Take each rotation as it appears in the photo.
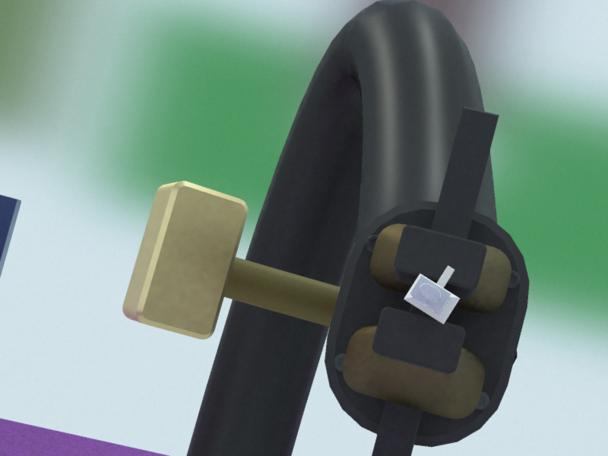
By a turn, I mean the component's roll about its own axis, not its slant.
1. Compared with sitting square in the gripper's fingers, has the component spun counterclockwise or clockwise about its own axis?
Clockwise
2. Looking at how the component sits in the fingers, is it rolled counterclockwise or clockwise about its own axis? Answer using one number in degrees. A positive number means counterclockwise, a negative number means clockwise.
-18
